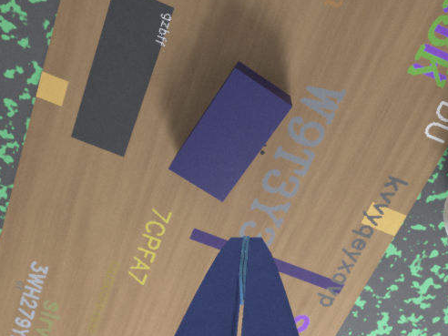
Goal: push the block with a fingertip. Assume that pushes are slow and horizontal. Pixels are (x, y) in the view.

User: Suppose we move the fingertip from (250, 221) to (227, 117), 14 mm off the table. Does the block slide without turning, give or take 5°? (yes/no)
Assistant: no
